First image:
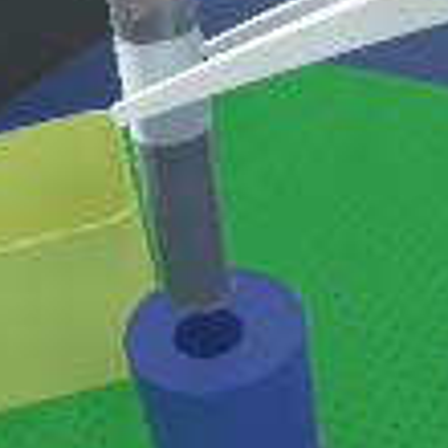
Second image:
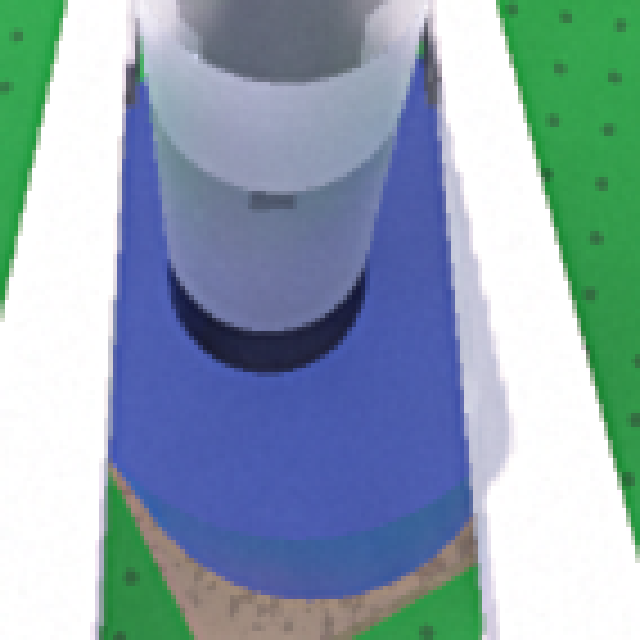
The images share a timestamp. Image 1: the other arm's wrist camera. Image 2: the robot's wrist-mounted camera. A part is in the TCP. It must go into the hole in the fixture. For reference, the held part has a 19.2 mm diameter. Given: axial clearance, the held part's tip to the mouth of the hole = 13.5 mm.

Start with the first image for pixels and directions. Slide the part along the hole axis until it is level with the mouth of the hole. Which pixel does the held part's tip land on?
(207, 330)

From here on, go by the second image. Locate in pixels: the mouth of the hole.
(267, 272)

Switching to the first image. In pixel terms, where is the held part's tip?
(199, 293)

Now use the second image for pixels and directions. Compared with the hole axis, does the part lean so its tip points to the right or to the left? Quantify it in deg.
3.0 degrees left

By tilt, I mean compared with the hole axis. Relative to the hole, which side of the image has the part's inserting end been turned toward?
Left

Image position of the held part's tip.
(267, 231)

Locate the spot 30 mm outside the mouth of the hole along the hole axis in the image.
(254, 194)

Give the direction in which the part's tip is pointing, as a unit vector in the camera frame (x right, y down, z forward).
[0.00, 0.40, 0.92]

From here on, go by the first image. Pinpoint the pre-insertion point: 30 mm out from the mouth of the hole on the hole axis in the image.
(190, 246)

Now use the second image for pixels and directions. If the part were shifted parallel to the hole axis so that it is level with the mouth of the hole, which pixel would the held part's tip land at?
(272, 264)

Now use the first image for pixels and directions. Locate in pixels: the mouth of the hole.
(209, 332)

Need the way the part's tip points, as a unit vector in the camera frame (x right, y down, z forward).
[0.03, 0.77, 0.64]

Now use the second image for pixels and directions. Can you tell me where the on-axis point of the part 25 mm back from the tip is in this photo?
(271, 157)
